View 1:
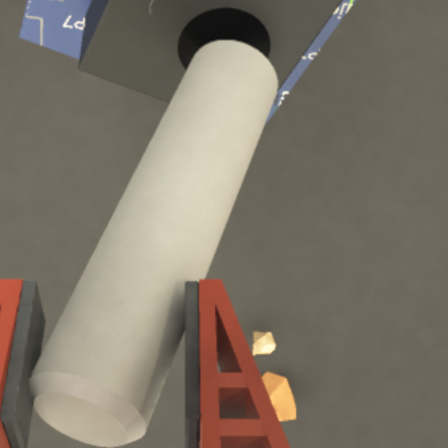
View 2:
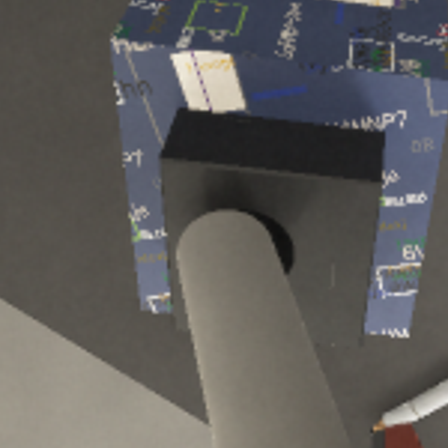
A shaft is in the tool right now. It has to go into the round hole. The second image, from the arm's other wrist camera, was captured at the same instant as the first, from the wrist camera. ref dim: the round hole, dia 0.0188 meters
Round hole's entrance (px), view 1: [224, 48]
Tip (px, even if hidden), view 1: [236, 73]
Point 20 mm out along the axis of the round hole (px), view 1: [227, 114]
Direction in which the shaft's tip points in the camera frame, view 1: [0.31, -0.74, 0.59]
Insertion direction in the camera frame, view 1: [0.00, -0.78, 0.63]
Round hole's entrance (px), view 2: [246, 250]
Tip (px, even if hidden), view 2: [224, 249]
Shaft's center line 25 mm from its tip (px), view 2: [245, 320]
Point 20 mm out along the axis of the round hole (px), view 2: [232, 316]
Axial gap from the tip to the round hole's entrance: 3 mm
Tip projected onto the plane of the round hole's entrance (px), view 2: [227, 239]
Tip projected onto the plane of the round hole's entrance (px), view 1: [235, 62]

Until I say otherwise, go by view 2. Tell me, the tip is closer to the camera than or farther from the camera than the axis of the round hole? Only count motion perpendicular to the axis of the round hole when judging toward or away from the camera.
Closer

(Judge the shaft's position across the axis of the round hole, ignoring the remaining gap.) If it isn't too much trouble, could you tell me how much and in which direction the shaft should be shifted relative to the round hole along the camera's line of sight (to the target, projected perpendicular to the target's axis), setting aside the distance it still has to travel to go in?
1 mm away from the camera

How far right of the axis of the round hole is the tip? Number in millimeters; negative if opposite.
-4

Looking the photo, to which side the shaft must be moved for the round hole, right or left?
Right

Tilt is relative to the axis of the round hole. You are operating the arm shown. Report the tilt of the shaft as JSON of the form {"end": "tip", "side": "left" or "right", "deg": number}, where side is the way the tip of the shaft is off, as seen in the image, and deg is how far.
{"end": "tip", "side": "left", "deg": 14}

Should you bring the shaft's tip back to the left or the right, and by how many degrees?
The right, 14°

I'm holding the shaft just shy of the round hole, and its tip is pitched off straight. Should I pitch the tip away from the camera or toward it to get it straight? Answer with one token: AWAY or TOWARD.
TOWARD

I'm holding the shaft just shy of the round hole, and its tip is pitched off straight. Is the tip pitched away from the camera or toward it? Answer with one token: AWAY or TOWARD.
AWAY
